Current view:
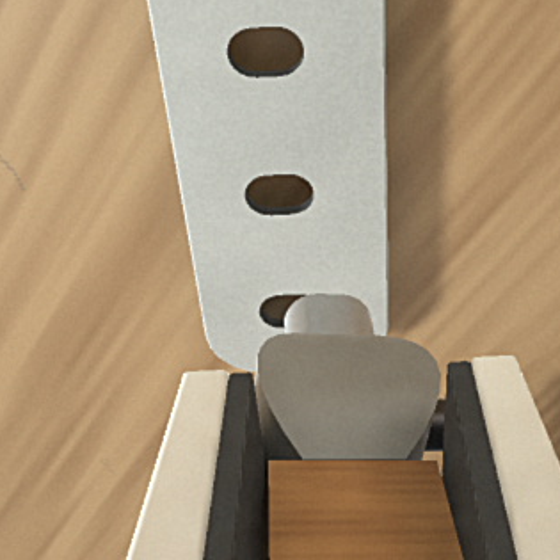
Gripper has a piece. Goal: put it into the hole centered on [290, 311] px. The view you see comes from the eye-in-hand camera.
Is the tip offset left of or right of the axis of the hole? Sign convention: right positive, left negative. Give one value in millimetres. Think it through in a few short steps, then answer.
Tip at (327, 317), hole at (290, 311)
Gap along the axis ≈ 24.2 mm
Pushed straight in, it lands at (326, 195)
Its miss has a component of 32.4 px right
Scale that way ≈ 6.15 px/mm
Offset = 32.4 / 6.15 = 5.3 mm
Answer: +5.3
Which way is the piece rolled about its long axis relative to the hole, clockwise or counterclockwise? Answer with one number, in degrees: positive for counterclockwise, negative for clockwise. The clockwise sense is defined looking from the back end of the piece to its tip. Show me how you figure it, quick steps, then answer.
Across its tip, its midline runs from (287, 316) to (366, 318)
Matched to the hole, that would run from (287, 322) to (367, 312)
So it's rolled about 11° clockwise
Answer: -11
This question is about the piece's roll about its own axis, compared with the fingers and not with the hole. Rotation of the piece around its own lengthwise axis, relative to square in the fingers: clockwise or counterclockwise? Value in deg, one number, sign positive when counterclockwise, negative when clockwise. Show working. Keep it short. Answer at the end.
Across its tip, its midline runs from (287, 316) to (366, 318)
Square in the fingers, that would run from (287, 322) to (367, 313)
So it's rolled about 11° clockwise
Answer: -11
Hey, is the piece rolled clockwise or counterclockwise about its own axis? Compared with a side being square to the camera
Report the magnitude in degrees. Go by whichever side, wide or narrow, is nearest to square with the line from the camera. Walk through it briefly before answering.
Across its tip, its midline runs from (287, 316) to (366, 318)
Square to the camera, that would run from (287, 323) to (367, 311)
So it's rolled about 14° clockwise
Answer: 14° clockwise
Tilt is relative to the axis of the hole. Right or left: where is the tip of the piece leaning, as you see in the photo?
left
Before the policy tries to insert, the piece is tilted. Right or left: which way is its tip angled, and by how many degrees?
Left, 5 degrees
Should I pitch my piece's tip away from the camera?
No.
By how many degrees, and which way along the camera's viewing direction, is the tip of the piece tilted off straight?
4° away from the camera
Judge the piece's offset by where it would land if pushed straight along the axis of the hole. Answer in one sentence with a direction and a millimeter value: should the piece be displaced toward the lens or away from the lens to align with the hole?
It should be displaced 24.4 mm away from the lens.
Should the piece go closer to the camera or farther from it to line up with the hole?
Farther
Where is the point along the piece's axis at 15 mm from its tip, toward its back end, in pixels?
(341, 423)
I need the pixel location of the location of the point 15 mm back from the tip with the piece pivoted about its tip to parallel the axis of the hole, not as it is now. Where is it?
(328, 432)
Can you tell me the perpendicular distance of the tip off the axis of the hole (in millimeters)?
24.9
